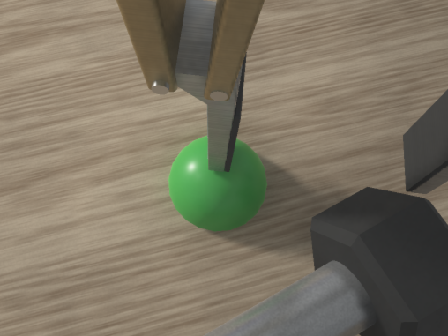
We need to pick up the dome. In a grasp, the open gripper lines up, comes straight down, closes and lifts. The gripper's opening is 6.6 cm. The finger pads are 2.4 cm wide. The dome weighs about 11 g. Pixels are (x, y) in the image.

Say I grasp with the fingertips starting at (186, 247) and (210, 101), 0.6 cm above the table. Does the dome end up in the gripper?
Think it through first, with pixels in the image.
Way in: clear.
The fingers overlap it by 1.5 cm from their tips.
Width at the pads: 3.9 cm
Once gripped, the pads press on it about 20° from head-on.
Weight: about 11 g
Center of mass: (218, 177), 0.8 cm horizontally from the middle of where it's gripped
The pads can hold that.
Answer: Yes.
